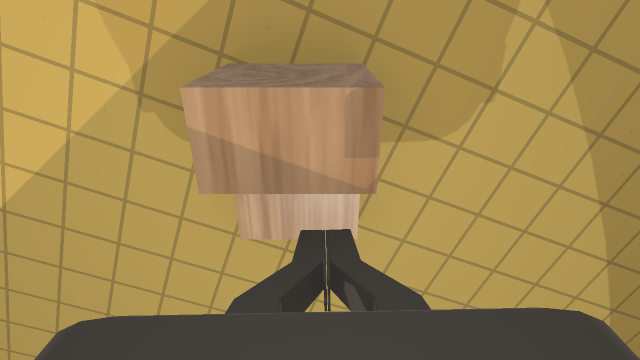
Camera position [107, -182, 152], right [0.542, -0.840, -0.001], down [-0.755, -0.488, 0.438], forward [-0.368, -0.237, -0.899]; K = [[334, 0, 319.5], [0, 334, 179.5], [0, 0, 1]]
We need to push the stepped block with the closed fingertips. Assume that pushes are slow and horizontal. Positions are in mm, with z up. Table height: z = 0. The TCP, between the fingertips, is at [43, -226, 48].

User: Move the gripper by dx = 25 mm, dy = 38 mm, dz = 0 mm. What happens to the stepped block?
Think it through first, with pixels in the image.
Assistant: The push goes from [325, 243] to [270, 141].
In the image, it goes mostly up.
The center of mass is at [294, 142]. Projected to the push's height, it's at [288, 168].
The push's line passes through the center of mass.
Pushing up, through the center of mass, slides it with almost no turn.
Answer: It slides along with almost no turn.

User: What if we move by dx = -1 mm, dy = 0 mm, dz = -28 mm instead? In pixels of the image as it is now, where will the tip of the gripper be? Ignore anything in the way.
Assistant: [323, 208]

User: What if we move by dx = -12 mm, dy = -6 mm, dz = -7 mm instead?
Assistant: [322, 259]

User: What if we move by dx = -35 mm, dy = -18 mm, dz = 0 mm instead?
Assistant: [316, 317]

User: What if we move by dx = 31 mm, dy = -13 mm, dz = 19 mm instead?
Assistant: [416, 231]

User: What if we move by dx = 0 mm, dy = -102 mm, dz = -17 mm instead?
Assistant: [496, 313]

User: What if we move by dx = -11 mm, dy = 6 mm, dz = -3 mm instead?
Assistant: [298, 250]

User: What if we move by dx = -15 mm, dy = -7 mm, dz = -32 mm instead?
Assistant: [320, 231]

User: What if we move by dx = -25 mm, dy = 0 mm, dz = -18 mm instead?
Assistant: [294, 258]
